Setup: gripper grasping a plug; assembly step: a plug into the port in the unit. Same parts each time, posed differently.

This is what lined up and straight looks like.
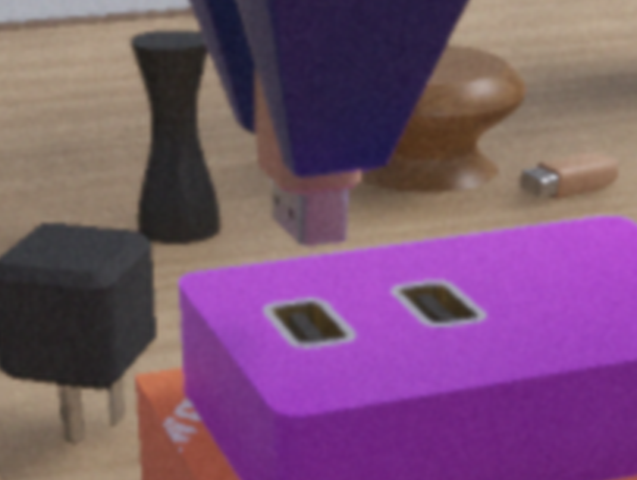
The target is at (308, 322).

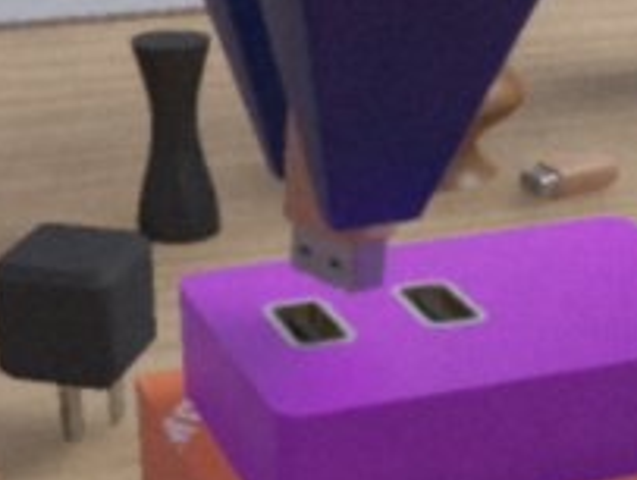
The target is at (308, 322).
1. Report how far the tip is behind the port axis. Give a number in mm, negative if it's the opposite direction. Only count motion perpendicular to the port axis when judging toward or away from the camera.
+1.2
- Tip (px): (336, 276)

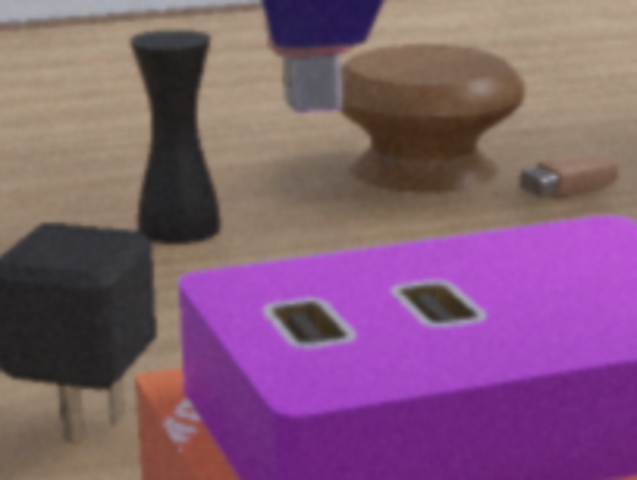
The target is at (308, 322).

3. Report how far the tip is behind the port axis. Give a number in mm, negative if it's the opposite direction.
+13.7
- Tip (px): (312, 105)

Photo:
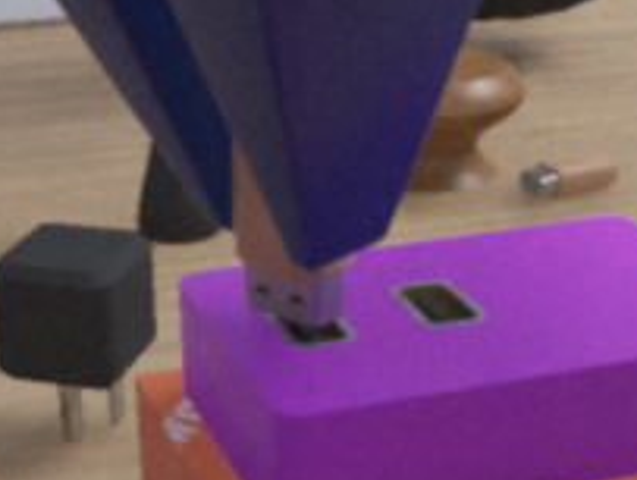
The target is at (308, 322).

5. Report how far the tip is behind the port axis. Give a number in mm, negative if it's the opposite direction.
+0.1
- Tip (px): (294, 310)

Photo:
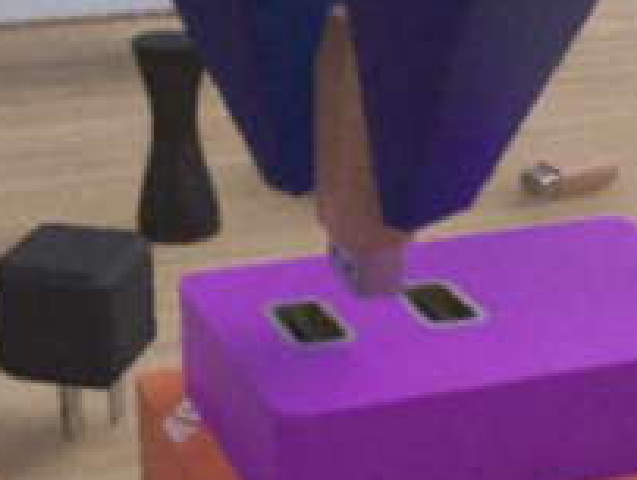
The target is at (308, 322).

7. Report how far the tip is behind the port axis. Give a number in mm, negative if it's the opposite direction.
-2.6
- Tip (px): (364, 281)

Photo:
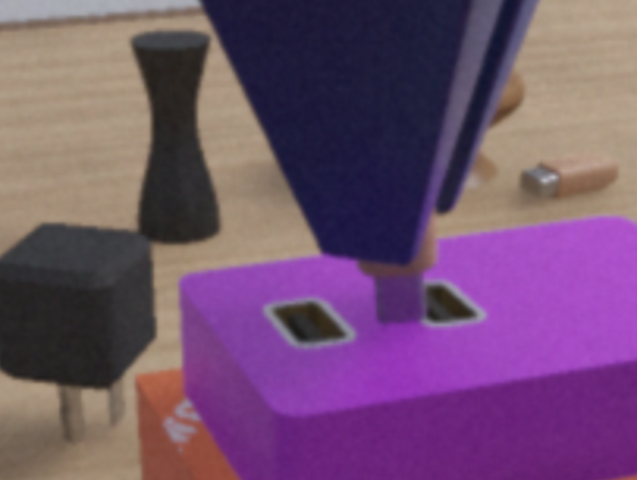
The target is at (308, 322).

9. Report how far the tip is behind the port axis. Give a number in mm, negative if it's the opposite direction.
+5.1
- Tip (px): (400, 302)

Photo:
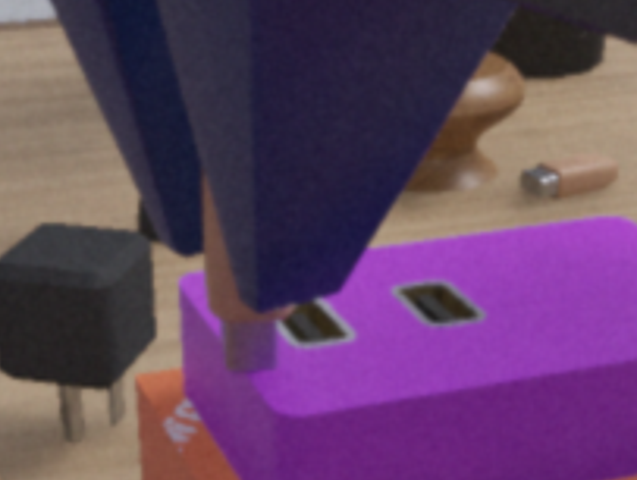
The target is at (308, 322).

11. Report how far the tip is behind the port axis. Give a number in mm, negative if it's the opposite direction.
-8.6
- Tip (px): (248, 349)

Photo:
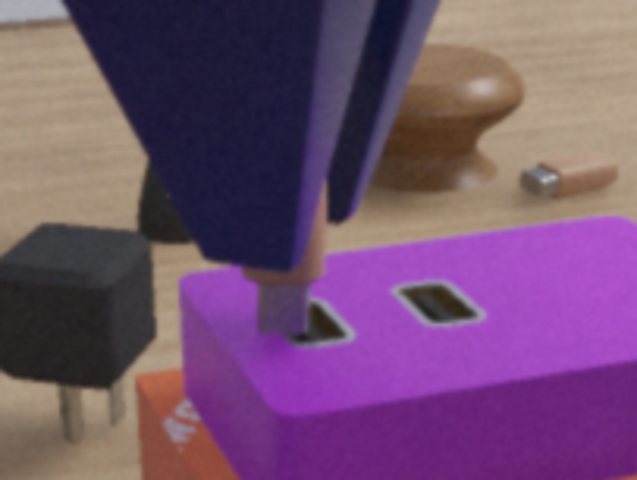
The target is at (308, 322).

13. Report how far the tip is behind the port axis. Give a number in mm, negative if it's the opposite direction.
-1.2
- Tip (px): (284, 316)
